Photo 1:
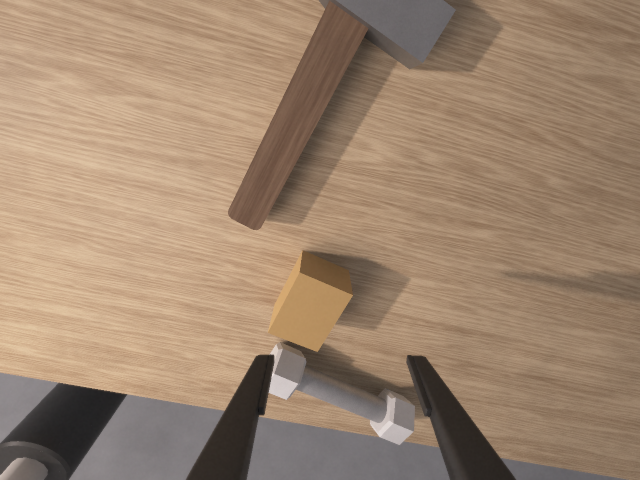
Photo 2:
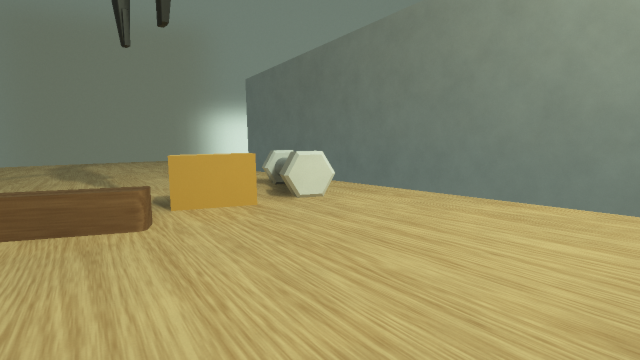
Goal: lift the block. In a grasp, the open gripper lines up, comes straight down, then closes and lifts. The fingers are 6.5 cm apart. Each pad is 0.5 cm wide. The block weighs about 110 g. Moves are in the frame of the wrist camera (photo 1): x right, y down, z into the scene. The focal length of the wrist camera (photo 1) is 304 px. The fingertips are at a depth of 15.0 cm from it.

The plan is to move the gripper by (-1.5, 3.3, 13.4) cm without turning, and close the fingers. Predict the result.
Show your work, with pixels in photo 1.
Open fingertips: (279, 336) and (349, 337)
Their height above the table: 2.1 cm
Way in: clear.
The fingers overlap it by 2.1 cm from their tips.
They only catch its edge, so the first finger pushes it aside.
Answer: A finger catches its edge, and pushes it aside.

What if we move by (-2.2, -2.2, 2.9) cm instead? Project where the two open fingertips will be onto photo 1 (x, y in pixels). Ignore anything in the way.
(244, 300) and (355, 300)

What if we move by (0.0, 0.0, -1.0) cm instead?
(271, 365) and (412, 366)
